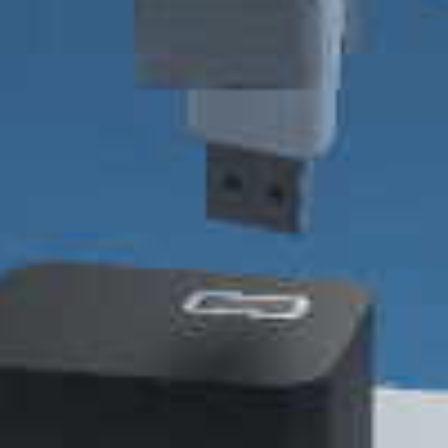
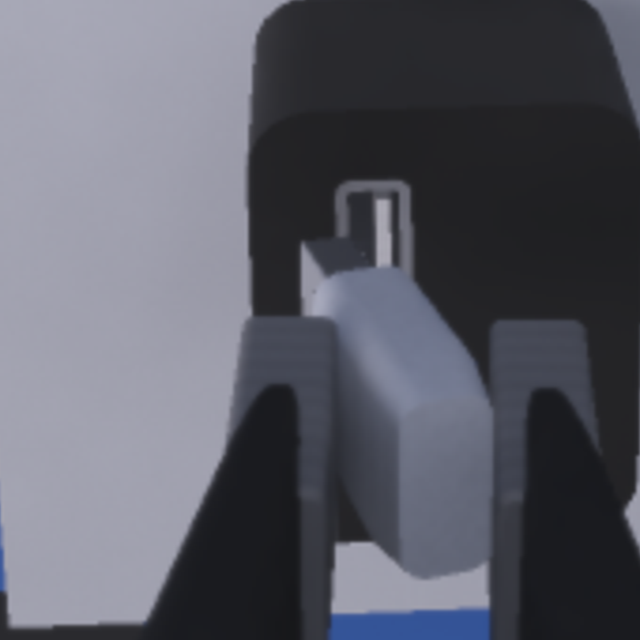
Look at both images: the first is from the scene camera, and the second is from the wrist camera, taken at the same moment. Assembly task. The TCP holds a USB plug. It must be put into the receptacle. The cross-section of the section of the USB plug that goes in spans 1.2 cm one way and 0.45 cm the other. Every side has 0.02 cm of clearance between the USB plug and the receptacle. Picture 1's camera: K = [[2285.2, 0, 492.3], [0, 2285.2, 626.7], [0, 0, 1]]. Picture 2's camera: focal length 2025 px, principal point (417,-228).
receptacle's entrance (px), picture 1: (246,305)
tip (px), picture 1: (256,219)
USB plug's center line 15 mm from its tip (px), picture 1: (262,109)
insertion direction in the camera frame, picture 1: [-0.02, 0.89, 0.46]
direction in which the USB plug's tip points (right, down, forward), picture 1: [-0.12, 0.73, 0.68]
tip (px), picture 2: (326,301)
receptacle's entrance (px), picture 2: (374,249)
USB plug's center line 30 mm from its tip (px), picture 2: (429,460)
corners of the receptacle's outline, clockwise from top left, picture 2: (346,191), (399,189), (400,306), (349,307)
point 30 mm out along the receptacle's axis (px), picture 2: (385,447)
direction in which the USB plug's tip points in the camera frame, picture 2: [-0.30, -0.15, 0.94]
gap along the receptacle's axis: 9.4 mm
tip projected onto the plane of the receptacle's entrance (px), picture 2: (325,246)
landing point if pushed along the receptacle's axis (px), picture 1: (259,293)
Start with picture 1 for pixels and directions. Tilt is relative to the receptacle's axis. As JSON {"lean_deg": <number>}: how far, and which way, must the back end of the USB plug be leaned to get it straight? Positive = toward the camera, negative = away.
{"lean_deg": -16}
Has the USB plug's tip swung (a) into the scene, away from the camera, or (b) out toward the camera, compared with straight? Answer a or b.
a
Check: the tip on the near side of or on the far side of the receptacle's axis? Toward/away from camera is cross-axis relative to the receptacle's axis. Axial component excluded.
far side
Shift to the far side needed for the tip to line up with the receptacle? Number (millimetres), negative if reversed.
-4.3
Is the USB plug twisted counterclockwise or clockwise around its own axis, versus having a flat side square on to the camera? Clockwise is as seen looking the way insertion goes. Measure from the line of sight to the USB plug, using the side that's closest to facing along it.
clockwise
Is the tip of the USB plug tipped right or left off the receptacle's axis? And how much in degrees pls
left, 4°
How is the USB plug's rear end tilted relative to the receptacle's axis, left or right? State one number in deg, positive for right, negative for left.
4
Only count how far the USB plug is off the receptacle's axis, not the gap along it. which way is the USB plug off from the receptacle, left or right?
right
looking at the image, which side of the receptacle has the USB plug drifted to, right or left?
right
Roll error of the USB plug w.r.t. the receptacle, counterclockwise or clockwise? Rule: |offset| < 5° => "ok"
ok
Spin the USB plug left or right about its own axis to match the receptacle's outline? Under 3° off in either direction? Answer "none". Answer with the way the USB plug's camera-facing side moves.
none
